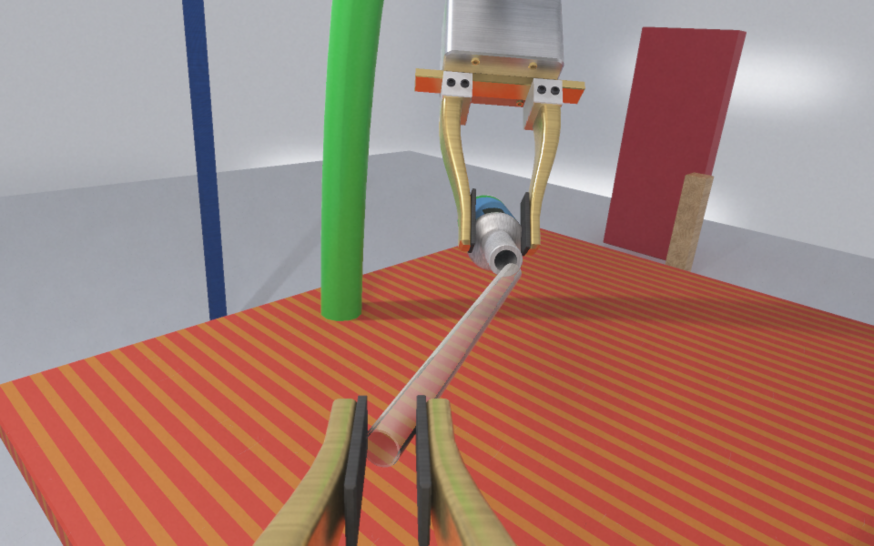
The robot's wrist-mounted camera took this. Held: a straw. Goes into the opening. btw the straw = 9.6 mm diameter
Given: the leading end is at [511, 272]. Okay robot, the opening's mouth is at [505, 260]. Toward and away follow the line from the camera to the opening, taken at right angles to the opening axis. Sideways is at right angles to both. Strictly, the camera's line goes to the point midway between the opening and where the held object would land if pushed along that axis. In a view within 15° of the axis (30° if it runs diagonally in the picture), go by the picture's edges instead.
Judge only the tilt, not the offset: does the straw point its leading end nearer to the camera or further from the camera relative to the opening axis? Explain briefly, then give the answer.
Leading end at [511, 272]
50 mm back along its center line: [490, 302]
If it were straight, that would be at [532, 310]
The difference has a component of 25.0 px nearer to the camera
At about 2.23 px/mm, that's 25.0 / 2.23 = 11.2 mm
Its tail end leans asin(11.2 / 50) = 13° that way, so its leading end points further from the camera
Answer: further
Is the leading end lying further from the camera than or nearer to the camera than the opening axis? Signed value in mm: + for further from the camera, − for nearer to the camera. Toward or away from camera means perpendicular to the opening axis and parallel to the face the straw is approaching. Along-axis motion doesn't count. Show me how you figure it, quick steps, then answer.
Leading end at [511, 272], opening at [505, 260]
Gap along the axis ≈ 13.6 mm
Pushed straight in, it lands at [507, 264]
Its miss has a component of 3.8 px further from the camera
Scale that way ≈ 1.82 px/mm
Offset = 3.8 / 1.82 = 2.1 mm
Answer: 2.1
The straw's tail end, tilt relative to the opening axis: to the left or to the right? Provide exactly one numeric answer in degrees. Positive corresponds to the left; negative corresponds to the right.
16
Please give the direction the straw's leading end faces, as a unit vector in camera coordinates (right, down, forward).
[0.30, -0.24, 0.92]
